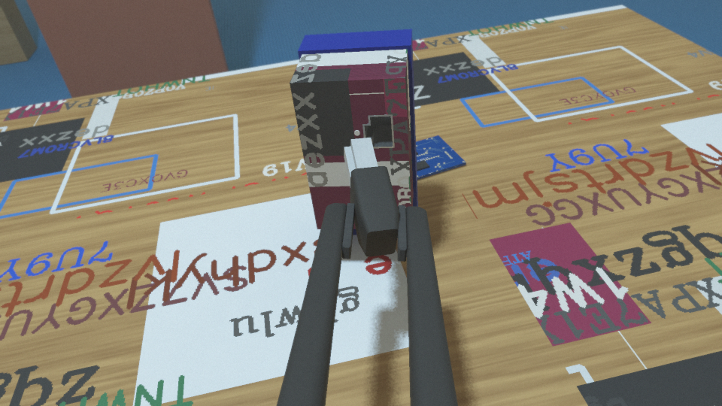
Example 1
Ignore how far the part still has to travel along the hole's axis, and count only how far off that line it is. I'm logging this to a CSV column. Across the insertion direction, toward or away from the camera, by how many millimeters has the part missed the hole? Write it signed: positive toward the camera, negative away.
-2
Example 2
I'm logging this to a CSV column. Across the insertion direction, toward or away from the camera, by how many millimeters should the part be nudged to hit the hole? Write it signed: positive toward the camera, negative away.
2
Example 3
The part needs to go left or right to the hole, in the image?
Right
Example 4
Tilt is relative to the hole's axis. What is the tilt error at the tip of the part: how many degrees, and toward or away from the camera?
12.2° toward the camera
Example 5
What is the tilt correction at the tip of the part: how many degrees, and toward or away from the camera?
12.2° away from the camera
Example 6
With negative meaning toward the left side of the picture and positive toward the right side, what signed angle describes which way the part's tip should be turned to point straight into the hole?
+16.4°
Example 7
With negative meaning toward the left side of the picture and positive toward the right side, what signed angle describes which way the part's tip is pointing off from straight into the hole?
-16.4°
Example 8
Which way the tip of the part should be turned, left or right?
It should be turned to the right.
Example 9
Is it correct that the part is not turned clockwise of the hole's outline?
No
